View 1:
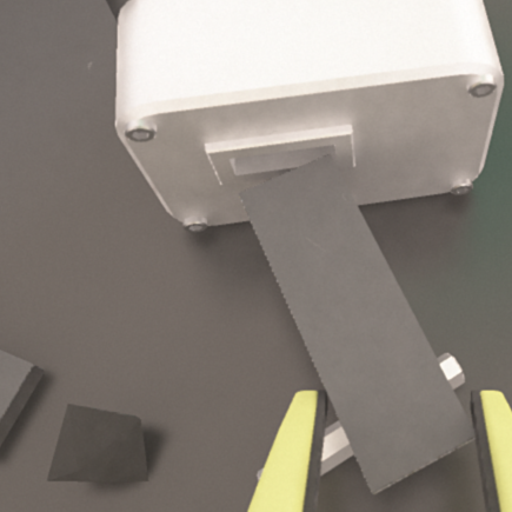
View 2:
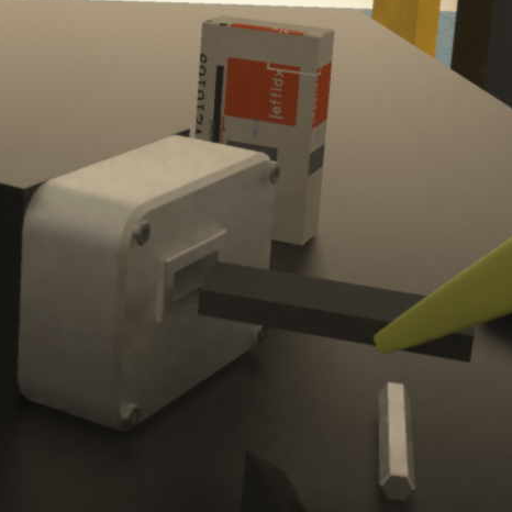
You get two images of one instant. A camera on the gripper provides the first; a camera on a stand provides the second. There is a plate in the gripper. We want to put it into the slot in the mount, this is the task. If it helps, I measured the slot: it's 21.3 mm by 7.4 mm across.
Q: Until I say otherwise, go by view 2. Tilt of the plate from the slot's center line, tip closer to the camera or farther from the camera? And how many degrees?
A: closer, 17°
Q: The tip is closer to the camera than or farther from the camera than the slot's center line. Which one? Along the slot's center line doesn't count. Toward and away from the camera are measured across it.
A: farther
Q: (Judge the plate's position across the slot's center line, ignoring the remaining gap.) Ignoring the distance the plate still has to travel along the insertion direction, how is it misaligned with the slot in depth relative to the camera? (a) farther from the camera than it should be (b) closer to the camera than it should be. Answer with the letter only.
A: a
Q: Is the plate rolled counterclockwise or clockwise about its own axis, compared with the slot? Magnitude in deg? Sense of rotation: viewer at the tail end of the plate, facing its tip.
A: 0°
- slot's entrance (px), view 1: [284, 160]
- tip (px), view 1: [286, 179]
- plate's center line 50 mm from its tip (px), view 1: [395, 405]
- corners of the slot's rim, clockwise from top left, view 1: [229, 158], [334, 144], [336, 161], [235, 175]
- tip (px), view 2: [207, 287]
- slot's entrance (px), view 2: [196, 275]
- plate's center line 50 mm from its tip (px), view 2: [422, 324]
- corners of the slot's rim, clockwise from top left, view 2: [174, 272], [218, 249], [216, 277], [172, 302]
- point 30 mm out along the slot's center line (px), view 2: [311, 305]
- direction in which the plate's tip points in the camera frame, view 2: [-0.96, -0.13, 0.25]
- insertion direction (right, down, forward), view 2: [-0.83, -0.16, 0.53]
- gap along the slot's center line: 3.2 mm
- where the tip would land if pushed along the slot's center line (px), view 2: [195, 283]
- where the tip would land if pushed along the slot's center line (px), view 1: [284, 165]
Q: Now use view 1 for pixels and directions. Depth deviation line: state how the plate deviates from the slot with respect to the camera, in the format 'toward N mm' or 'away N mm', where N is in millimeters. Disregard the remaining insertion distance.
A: away 2.1 mm
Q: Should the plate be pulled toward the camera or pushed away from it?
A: pulled
